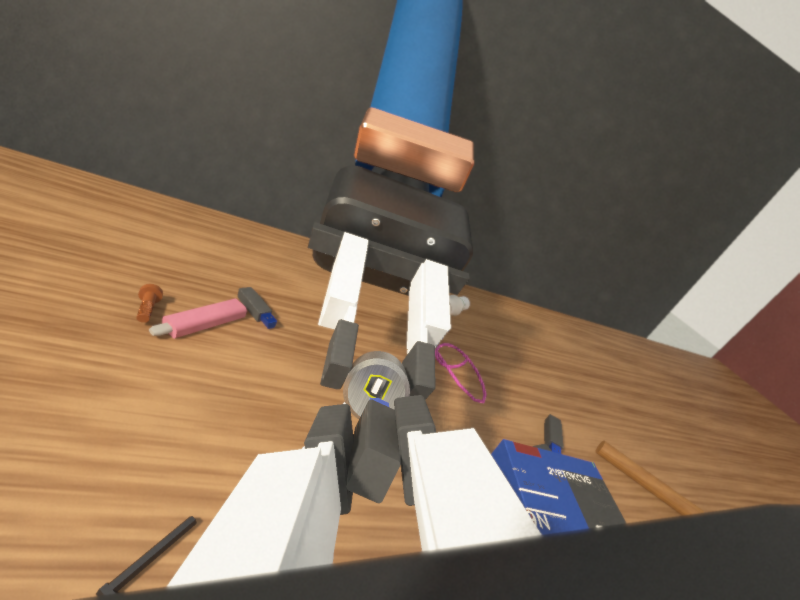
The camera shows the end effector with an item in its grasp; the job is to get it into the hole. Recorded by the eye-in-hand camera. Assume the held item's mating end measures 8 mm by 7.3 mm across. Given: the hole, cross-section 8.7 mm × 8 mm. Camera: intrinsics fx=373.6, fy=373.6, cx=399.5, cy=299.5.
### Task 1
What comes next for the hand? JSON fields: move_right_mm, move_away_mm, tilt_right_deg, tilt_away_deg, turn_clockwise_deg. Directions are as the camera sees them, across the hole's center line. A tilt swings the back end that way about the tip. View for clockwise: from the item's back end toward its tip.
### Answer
{"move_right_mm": 0.2, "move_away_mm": -3.2, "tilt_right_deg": 0, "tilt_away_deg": 0, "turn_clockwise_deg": 0}

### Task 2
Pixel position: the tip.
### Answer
(375, 408)

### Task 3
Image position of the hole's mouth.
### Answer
(377, 386)

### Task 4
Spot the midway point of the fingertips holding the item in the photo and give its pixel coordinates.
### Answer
(375, 432)

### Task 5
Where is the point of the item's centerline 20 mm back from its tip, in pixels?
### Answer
(374, 429)

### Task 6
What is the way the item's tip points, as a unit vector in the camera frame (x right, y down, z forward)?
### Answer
[-0.06, -0.05, 1.00]

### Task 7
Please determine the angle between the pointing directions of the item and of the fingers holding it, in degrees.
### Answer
0 degrees

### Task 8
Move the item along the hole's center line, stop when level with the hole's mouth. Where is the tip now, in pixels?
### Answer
(376, 394)
